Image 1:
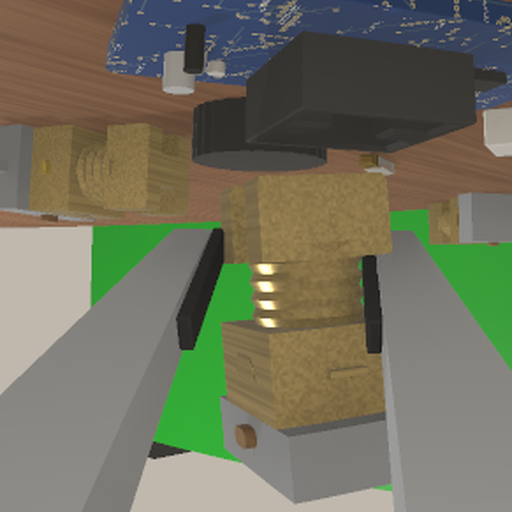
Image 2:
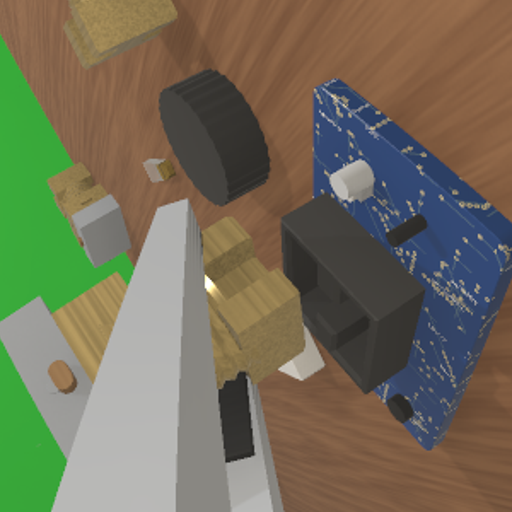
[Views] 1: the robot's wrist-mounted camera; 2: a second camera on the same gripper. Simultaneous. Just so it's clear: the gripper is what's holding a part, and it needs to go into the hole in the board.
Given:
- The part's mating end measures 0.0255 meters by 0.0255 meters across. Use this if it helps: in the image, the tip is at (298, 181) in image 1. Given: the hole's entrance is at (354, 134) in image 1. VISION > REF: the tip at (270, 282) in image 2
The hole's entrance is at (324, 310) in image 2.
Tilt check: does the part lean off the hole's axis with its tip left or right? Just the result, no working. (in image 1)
left

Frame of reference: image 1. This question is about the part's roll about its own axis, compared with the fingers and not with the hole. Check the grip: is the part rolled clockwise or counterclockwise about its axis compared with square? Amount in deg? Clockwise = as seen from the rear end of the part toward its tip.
25° clockwise

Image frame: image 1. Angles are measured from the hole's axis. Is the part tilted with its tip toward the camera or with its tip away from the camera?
It's tilted 2° with its tip toward the camera.

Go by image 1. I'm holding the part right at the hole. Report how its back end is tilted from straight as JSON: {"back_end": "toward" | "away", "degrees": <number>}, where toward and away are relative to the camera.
{"back_end": "away", "degrees": 2}

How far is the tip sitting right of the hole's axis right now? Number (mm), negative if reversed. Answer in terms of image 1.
-10.8

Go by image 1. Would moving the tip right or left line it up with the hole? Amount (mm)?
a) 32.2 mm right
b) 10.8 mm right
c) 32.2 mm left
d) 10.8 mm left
b

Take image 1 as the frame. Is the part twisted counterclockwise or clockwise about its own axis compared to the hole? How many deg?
1° clockwise

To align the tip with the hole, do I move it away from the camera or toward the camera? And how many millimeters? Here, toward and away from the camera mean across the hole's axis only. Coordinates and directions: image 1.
5.3 mm toward
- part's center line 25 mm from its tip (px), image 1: (307, 308)
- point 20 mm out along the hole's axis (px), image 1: (354, 238)
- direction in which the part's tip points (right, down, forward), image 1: [-0.08, -0.98, 0.19]
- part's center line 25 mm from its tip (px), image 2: (177, 344)
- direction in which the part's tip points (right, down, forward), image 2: [0.82, -0.55, 0.19]
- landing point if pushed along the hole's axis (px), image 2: (300, 264)
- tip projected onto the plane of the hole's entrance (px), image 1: (298, 139)

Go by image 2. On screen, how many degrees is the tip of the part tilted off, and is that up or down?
2°, up

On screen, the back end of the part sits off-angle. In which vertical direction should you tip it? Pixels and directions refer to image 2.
Up
